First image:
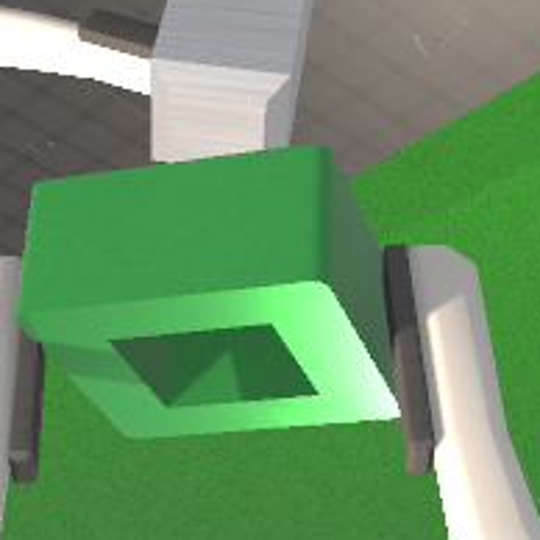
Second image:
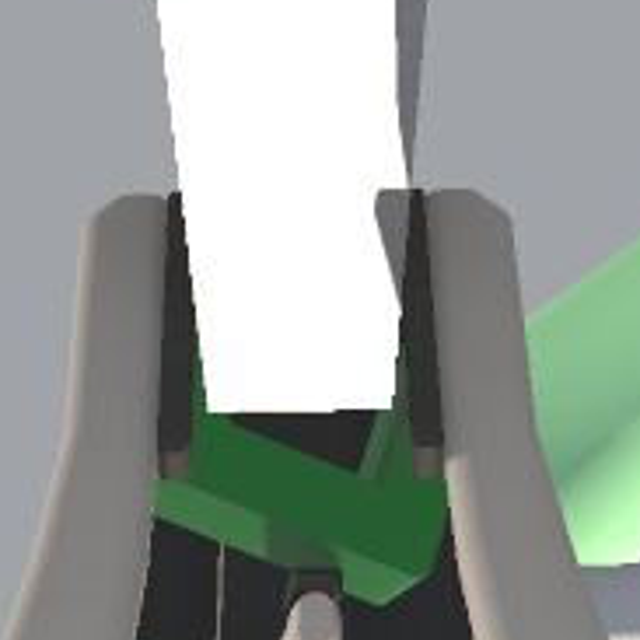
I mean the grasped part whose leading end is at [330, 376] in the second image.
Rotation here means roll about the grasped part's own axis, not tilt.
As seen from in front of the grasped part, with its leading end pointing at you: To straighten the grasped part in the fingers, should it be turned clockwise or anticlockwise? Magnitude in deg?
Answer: 18° anticlockwise
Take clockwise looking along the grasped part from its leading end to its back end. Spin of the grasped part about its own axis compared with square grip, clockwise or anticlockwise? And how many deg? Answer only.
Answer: 18° clockwise
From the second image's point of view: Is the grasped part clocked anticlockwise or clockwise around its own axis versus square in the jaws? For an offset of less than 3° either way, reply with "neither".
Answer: clockwise
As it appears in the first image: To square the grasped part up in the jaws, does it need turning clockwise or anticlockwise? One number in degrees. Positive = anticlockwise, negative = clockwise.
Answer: -18
